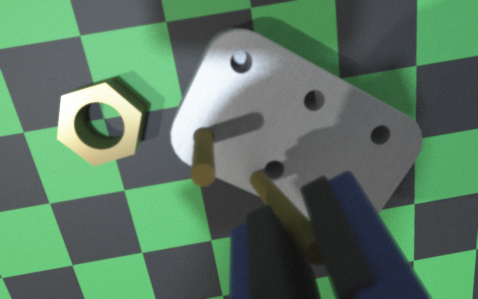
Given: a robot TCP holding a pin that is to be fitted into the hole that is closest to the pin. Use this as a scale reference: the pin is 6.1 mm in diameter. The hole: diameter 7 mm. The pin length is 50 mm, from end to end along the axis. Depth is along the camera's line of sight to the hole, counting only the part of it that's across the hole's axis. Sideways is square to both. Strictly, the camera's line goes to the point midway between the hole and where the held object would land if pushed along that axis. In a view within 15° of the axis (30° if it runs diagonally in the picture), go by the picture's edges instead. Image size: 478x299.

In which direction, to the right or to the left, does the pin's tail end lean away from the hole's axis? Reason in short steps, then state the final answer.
Tip at (258, 179)
50 mm back along its center line: (319, 251)
If it were straight, that would be at (290, 274)
The difference has a component of 35.2 px to the right
At about 4.69 px/mm, that's 35.2 / 4.69 = 7.5 mm
Its tail end leans asin(7.5 / 50) = 9° that way, so its tip points to the left
Answer: Right
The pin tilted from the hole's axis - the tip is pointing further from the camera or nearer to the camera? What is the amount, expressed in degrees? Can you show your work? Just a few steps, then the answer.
Tip at (258, 179)
50 mm back along its center line: (319, 251)
If it were straight, that would be at (290, 274)
The difference has a component of 9.6 px nearer to the camera
At about 3.85 px/mm, that's 9.6 / 3.85 = 2.5 mm
Its tail end leans asin(2.5 / 50) = 3° that way, so its tip points further from the camera
Answer: Further, 3°
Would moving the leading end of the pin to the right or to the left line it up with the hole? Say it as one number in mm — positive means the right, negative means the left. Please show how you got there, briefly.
Tip at (258, 179), hole at (274, 169)
Gap along the axis ≈ 0.6 mm
Pushed straight in, it lands at (258, 178)
Its miss has a component of 18.4 px to the left
Scale that way ≈ 2.92 px/mm
Offset = 18.4 / 2.92 = 6.3 mm
Answer: +6.3
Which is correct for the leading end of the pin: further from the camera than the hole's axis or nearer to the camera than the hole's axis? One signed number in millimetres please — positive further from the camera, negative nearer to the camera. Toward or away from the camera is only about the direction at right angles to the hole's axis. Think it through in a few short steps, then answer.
Tip at (258, 179), hole at (274, 169)
Gap along the axis ≈ 0.6 mm
Pushed straight in, it lands at (258, 178)
Its miss has a component of 2.5 px further from the camera
Scale that way ≈ 2.66 px/mm
Offset = 2.5 / 2.66 = 0.9 mm
Answer: +0.9
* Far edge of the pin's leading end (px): (261, 187)
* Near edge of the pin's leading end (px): (255, 171)
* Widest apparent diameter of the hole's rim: 20 px
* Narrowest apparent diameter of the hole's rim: 18 px
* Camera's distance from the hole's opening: 12.7 cm
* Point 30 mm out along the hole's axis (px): (294, 213)
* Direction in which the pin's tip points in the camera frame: [-0.20, -0.23, 0.95]
